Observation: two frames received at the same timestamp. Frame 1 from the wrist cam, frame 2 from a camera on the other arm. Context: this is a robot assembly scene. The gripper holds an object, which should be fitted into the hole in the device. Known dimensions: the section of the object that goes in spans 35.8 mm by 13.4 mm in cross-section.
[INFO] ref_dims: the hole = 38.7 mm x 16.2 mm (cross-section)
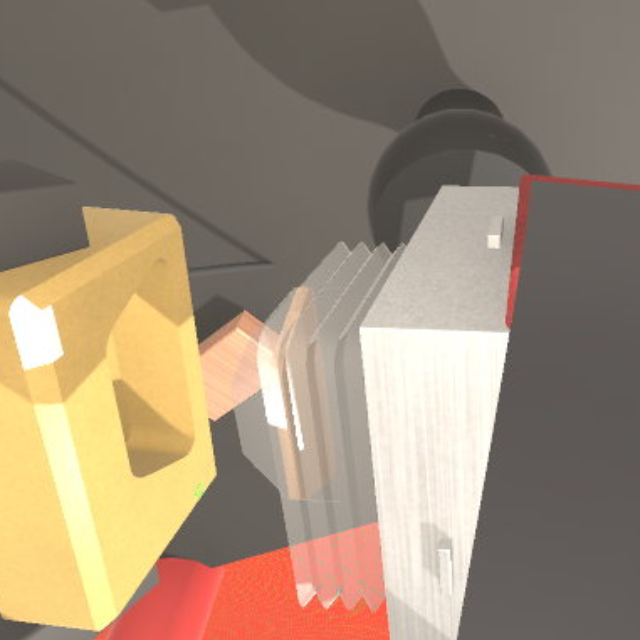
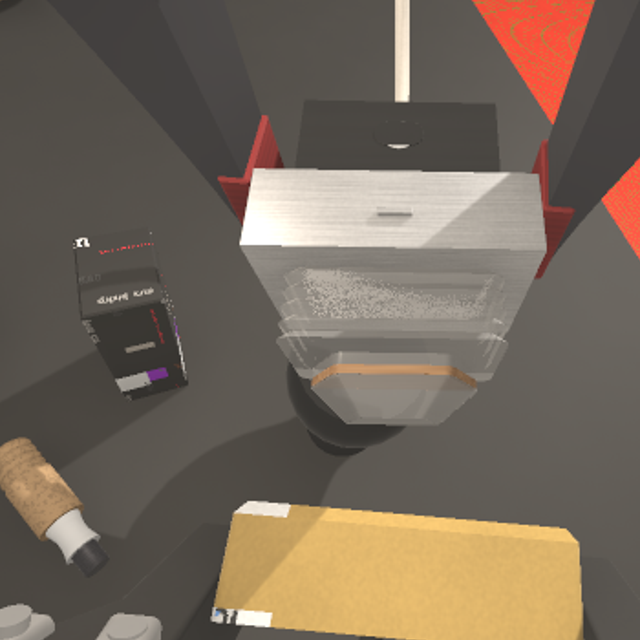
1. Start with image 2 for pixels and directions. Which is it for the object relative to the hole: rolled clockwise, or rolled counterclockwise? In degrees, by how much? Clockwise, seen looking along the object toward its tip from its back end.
0°
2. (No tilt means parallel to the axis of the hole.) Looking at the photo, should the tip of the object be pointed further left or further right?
It should be pointed further left.
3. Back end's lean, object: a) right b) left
b
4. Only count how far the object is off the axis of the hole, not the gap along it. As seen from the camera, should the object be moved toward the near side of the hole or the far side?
far
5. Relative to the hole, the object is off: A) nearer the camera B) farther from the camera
A
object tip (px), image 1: [247, 406]
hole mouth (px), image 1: [153, 383]
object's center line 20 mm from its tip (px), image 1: [375, 413]
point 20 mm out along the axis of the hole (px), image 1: [275, 395]
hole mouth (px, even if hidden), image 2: [383, 515]
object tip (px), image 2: [392, 421]
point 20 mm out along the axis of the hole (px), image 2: [393, 410]
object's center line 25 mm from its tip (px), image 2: [396, 306]
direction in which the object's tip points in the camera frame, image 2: [-0.01, 0.88, -0.47]
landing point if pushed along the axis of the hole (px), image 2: [383, 515]
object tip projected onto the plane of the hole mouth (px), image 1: [141, 395]
